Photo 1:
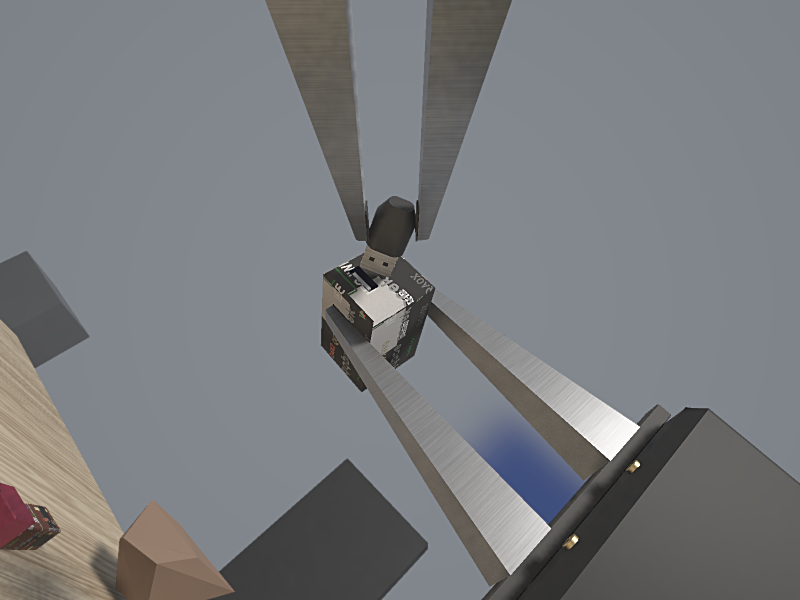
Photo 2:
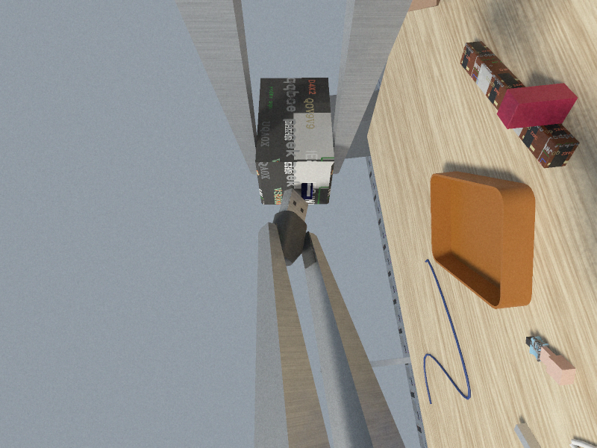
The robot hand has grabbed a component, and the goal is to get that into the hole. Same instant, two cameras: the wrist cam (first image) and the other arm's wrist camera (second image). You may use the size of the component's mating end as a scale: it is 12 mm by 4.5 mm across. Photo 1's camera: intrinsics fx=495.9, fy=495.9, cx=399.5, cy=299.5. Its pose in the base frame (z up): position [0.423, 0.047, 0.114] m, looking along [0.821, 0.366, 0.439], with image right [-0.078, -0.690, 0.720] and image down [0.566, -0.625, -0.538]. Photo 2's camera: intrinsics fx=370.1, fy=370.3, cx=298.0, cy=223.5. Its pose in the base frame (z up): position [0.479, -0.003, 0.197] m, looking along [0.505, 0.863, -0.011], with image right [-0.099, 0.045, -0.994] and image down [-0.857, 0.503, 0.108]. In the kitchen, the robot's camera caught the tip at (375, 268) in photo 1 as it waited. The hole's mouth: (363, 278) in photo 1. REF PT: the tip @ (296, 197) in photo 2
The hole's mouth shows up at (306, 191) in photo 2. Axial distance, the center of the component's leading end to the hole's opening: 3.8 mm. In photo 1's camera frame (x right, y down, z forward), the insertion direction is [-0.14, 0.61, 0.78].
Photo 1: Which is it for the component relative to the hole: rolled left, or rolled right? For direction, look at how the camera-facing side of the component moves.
Right
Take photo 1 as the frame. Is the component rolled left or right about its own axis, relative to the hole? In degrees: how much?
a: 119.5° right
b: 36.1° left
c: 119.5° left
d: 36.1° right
d
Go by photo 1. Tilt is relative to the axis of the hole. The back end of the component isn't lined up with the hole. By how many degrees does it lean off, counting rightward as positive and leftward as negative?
+9.8°
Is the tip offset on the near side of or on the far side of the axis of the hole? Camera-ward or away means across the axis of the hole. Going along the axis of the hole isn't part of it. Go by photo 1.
Far side
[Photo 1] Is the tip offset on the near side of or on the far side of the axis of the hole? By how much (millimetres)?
2.4 mm to the far side
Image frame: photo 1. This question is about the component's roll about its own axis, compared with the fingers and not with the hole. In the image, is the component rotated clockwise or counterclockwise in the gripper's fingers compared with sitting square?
clockwise
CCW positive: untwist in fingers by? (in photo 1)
+12.5°
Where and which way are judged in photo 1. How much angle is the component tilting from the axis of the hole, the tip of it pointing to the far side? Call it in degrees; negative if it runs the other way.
-5.9
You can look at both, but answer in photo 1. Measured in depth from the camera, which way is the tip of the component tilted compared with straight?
Toward the camera
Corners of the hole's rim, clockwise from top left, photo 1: (348, 271), (358, 265), (379, 286), (368, 292)
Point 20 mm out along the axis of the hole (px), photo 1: (368, 241)
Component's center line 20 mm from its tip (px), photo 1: (391, 228)
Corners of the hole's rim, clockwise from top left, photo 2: (301, 182), (313, 182), (312, 199), (300, 199)
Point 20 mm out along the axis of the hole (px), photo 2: (307, 231)
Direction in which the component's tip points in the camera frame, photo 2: [0.18, -0.82, 0.54]
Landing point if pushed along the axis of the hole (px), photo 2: (296, 190)
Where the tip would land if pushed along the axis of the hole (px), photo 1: (374, 275)
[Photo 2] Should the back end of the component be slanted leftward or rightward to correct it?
It should be slanted rightward.
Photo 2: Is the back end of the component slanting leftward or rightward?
It slants leftward.
